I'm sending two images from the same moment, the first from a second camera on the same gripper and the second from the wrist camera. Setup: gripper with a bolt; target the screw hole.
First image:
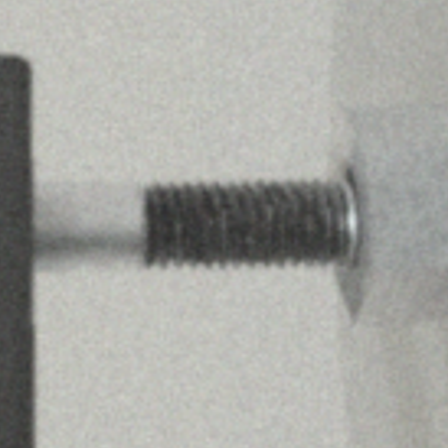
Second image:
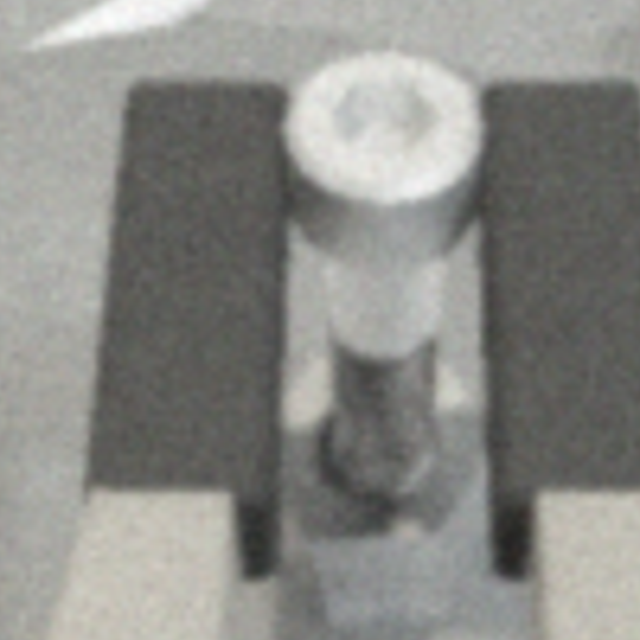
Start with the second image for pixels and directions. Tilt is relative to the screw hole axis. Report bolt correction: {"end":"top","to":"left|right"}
{"end":"top","to":"left"}

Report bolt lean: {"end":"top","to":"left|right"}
{"end":"top","to":"right"}

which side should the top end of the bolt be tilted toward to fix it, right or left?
left

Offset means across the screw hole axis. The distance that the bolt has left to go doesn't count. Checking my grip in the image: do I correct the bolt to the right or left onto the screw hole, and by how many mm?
Left, 1 mm

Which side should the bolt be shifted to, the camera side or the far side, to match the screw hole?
The far side, 1 mm.

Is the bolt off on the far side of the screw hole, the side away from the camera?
No

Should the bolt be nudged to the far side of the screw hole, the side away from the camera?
Yes
